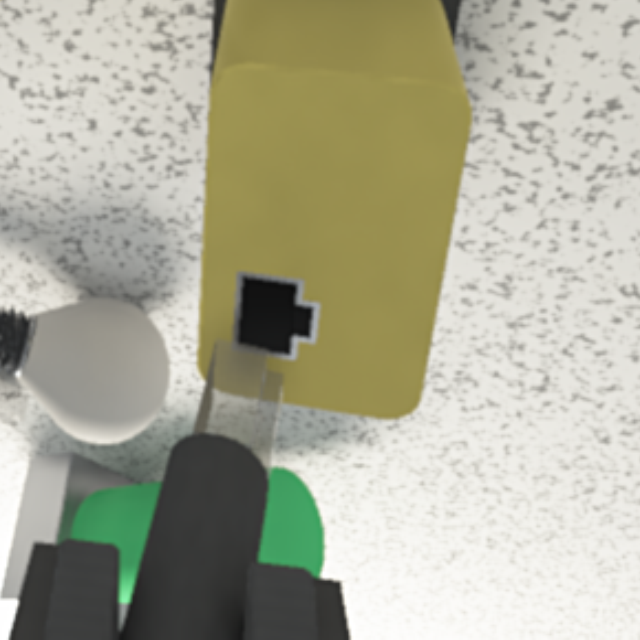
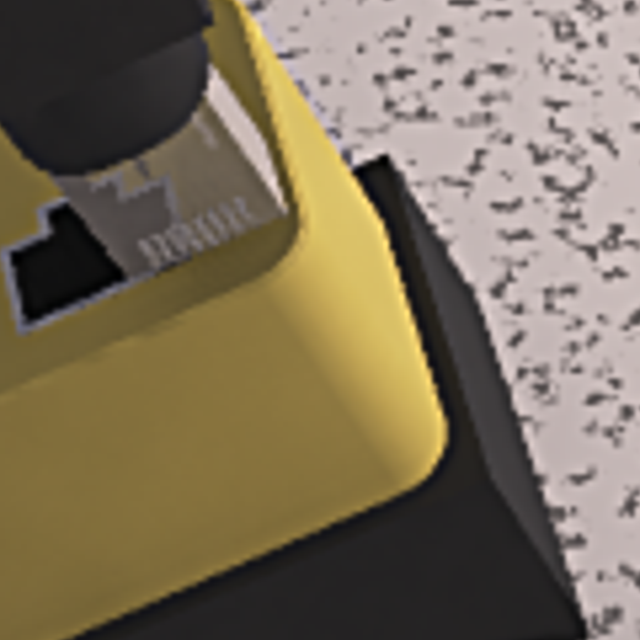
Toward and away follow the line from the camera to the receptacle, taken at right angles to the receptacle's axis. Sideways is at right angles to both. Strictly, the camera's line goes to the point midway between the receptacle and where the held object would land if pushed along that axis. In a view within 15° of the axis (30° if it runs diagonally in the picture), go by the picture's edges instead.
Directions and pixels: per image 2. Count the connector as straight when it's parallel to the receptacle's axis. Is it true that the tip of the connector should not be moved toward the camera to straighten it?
No

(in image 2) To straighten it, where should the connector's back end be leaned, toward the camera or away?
It should be leaned away from the camera.

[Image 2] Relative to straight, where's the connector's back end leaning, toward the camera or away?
It's leaning toward the camera.

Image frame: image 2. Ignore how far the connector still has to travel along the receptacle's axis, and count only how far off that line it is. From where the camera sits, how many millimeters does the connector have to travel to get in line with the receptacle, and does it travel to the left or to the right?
7.5 mm, to the left

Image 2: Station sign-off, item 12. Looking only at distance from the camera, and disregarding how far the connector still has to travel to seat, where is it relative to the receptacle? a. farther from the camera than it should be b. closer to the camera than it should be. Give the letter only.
b
